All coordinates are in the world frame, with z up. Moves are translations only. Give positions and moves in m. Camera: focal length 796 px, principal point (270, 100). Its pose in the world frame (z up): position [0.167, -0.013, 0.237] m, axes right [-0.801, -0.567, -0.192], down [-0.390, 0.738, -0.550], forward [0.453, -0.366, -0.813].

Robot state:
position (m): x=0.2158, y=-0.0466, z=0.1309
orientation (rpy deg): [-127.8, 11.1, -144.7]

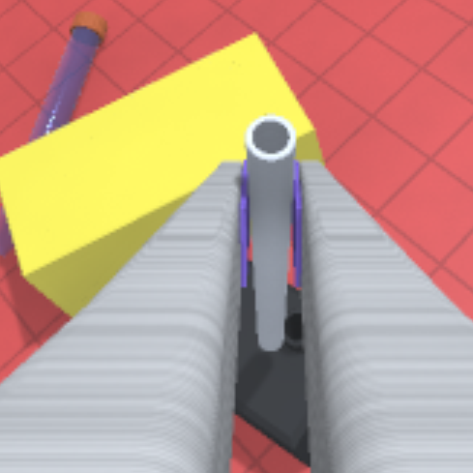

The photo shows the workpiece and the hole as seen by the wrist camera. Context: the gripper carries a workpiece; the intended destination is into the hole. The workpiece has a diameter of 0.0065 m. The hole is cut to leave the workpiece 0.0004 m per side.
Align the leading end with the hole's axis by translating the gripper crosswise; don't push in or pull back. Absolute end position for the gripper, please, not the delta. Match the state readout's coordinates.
x=0.2143, y=-0.0540, z=0.1309

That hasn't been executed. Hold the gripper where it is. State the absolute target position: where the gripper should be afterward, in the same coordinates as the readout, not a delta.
x=0.2158, y=-0.0466, z=0.1309

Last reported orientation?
[-127.8, 11.1, -144.7]
